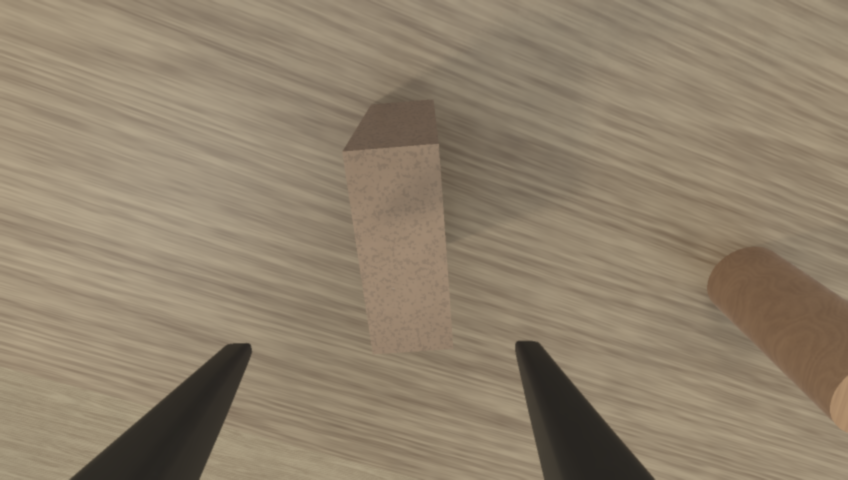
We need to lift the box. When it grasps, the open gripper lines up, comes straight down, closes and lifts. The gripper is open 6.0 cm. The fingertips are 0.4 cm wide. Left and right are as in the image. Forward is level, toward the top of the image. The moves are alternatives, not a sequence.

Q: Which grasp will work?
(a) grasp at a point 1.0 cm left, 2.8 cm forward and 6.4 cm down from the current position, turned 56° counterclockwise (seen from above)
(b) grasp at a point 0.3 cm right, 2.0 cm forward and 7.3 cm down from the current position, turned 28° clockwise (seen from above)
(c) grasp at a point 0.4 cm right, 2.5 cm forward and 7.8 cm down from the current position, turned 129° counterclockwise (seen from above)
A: (b)

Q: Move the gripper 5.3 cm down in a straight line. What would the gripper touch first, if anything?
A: Nothing

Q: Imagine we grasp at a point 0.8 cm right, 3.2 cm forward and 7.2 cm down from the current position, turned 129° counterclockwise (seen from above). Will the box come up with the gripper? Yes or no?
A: No

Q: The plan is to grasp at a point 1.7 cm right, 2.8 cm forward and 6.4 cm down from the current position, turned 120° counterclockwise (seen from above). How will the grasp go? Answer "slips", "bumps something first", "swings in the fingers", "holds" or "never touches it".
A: slips

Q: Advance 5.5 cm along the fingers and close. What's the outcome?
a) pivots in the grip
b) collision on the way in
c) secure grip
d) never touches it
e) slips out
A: c

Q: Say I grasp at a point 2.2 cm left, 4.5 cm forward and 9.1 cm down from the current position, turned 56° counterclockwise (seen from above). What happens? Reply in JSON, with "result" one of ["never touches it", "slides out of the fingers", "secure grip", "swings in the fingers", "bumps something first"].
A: {"result": "never touches it"}

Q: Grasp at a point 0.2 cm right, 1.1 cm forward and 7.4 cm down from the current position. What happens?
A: It's held firmly, and lifts cleanly.

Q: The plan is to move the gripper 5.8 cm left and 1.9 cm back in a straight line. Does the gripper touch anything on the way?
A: No

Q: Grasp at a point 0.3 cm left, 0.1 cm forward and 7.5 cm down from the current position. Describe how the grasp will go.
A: It's held firmly, and lifts cleanly.

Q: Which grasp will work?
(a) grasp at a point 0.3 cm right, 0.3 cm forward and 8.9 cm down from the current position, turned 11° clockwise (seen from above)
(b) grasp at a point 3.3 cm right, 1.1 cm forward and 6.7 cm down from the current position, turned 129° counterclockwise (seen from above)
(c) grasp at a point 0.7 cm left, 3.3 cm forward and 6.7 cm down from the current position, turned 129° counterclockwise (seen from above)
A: (a)
